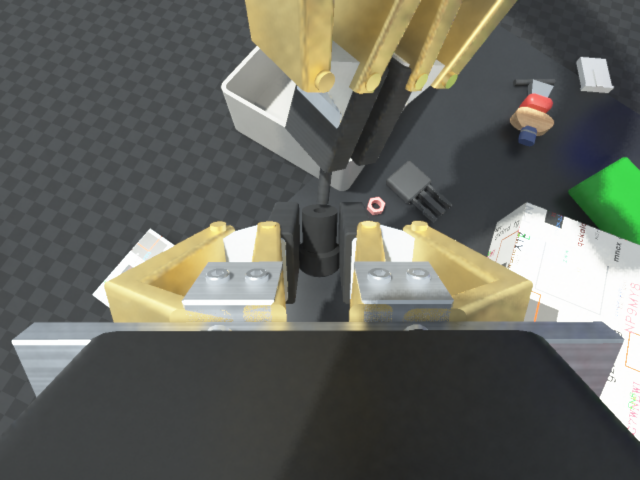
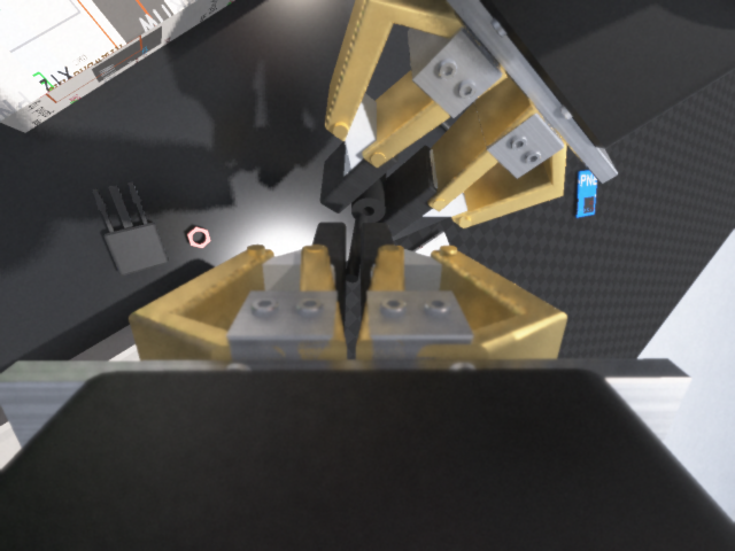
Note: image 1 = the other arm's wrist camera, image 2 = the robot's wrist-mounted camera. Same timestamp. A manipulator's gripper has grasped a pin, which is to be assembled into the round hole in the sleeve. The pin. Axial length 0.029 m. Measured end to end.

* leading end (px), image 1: [322, 202]
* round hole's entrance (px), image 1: [319, 210]
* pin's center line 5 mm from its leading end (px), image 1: [323, 189]
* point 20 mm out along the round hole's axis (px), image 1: [320, 154]
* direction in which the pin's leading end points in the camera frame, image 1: [-0.10, 0.92, 0.37]
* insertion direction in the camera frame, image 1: [-0.01, 0.89, 0.45]
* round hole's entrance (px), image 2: [368, 211]
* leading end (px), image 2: [361, 217]
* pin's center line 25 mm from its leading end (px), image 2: [353, 268]
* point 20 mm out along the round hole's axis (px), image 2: [369, 250]
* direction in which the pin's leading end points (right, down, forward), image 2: [0.10, -0.77, 0.63]
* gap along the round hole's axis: 2 mm
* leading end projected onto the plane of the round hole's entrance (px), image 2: [361, 214]
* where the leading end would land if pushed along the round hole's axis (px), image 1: [322, 207]
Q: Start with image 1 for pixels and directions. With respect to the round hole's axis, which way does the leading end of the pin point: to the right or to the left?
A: left
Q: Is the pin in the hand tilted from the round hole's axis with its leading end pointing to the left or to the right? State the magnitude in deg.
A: left, 5 degrees
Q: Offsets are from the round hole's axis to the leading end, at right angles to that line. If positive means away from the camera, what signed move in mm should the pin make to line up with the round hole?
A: -3 mm
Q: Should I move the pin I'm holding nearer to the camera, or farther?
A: I should move it nearer.
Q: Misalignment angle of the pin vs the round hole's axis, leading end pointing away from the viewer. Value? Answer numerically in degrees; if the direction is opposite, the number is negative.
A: -5
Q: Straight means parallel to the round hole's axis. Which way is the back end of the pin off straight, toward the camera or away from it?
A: Away from the camera, by 5°.
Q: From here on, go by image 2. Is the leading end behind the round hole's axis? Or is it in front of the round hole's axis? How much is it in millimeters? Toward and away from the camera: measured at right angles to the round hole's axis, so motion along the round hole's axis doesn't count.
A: behind, 2 mm
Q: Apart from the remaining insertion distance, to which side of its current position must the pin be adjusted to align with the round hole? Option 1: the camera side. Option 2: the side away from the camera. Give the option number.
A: 1
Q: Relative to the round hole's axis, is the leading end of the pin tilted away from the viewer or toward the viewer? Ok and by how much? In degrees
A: 0 degrees
